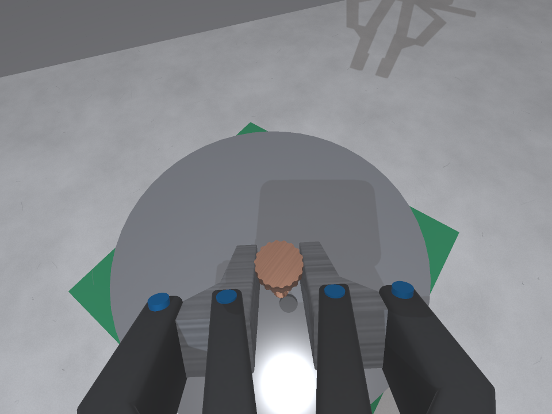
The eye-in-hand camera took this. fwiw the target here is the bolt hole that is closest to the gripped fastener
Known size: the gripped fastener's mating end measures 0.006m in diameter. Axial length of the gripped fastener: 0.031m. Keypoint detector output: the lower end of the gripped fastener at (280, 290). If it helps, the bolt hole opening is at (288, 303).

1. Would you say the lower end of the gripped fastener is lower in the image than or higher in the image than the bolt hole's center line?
higher
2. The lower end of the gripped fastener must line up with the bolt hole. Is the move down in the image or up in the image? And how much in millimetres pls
2.4 mm down
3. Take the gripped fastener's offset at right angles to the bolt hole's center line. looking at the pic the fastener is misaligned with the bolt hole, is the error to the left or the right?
to the left
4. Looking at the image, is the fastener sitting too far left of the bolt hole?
Yes
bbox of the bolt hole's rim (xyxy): [279, 293, 297, 312]
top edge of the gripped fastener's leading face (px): (280, 282)
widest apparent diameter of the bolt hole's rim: 19 px
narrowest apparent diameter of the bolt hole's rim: 18 px
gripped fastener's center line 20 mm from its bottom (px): (279, 274)
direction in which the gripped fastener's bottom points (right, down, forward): [0.03, 0.50, 0.86]
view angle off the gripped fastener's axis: 14 deg
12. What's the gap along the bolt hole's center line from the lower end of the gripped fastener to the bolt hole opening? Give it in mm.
Unclear when looking along the axis: probably 7 to 20 mm. A side view would settle it.
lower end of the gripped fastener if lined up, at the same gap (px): (288, 296)
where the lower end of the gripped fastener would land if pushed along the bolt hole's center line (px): (281, 297)
